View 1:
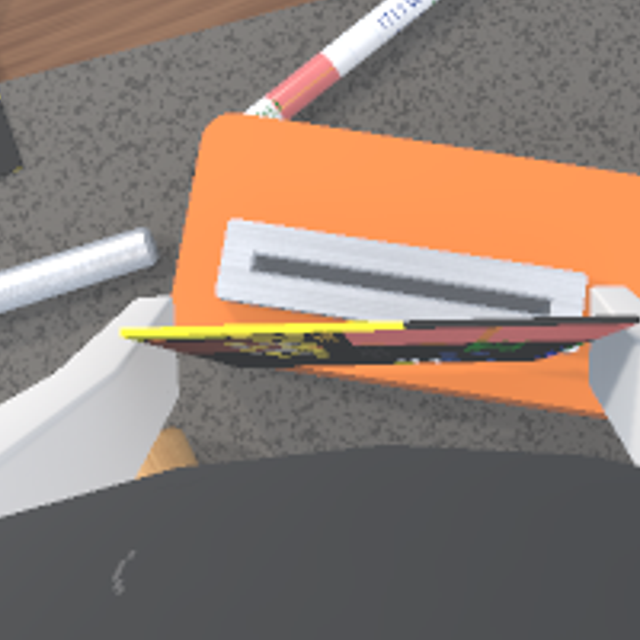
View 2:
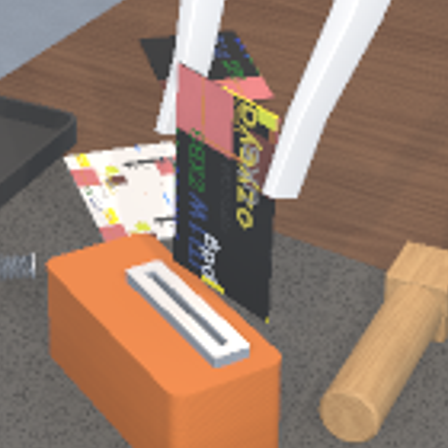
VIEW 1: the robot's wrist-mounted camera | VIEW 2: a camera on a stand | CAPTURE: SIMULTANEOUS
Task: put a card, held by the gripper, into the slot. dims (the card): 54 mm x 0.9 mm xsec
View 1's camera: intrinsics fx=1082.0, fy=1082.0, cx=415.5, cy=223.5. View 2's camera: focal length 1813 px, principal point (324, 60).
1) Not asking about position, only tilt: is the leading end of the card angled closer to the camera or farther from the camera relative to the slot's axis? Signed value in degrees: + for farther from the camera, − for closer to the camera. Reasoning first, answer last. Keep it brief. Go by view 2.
If it were straight, the card would be seen about 57° from end-on
It's seen about 56° from end-on
Its back end leans 57 - 56 = 1° closer to the camera, so its leading end points farther from the camera
So: 1
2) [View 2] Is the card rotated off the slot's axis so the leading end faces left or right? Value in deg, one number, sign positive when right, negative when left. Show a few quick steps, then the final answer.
Leading end at (219, 290)
50 mm back along its center line: (223, 176)
If it were straight, that would be at (221, 174)
The difference has a component of 2.8 px right
At about 2.75 px/mm, that's 2.8 / 2.75 = 1.0 mm
Its back end leans asin(1.0 / 50) = 1° that way, so its leading end points left
So: -1
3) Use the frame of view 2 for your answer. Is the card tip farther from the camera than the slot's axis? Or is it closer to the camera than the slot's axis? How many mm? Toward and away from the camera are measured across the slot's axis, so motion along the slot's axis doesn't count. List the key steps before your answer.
Leading end at (219, 290), slot at (186, 306)
Gap along the axis ≈ 2.1 mm
Pushed straight in, it lands at (219, 295)
Its miss has a component of 10.8 px farther from the camera
Scale that way ≈ 1.47 px/mm
Offset = 10.8 / 1.47 = 7.3 mm
So: 7.3 mm farther
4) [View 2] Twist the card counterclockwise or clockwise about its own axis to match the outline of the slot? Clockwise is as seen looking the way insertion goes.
clockwise
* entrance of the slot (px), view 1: (402, 285)
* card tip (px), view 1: (390, 362)
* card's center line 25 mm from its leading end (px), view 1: (388, 355)
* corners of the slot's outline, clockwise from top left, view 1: (255, 254), (551, 300), (549, 315), (252, 269)
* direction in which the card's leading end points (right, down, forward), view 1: [-0.01, 0.17, 0.99]
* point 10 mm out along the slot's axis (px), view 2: (186, 283)
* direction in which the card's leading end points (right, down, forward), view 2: [-0.06, 0.89, 0.45]
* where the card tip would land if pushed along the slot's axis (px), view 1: (390, 362)
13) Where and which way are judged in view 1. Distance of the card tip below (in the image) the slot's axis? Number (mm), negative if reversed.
14.4
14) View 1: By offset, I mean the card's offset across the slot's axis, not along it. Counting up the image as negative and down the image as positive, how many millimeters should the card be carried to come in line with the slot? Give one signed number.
-14.4 mm
